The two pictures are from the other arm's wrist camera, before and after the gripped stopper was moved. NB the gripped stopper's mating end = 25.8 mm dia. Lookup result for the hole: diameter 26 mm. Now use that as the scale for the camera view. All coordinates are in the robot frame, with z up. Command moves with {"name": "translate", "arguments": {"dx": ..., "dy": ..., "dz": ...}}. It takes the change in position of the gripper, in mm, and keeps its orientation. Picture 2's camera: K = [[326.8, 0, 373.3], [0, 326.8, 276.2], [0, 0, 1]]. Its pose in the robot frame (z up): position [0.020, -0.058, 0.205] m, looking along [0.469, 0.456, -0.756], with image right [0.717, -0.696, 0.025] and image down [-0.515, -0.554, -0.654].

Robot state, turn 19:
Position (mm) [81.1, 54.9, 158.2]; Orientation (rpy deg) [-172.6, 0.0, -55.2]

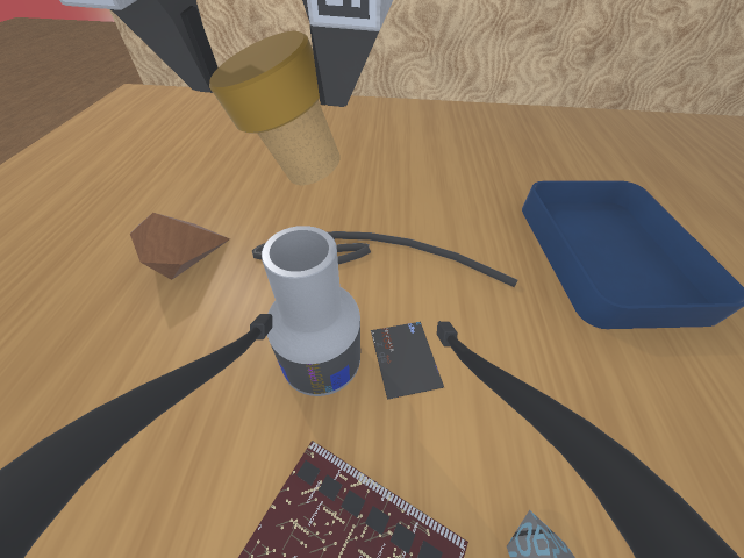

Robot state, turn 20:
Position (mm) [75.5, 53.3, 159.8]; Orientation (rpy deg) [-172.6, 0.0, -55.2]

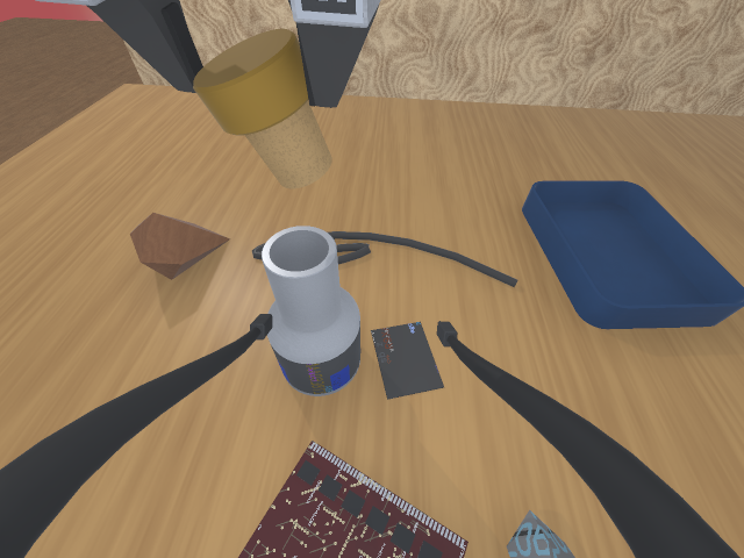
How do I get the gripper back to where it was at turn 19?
{"name": "translate", "arguments": {"dx": 5.6, "dy": 1.6, "dz": -1.6}}
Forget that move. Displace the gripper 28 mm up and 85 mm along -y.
{"name": "translate", "arguments": {"dx": 0.0, "dy": -85.0, "dz": 28.0}}
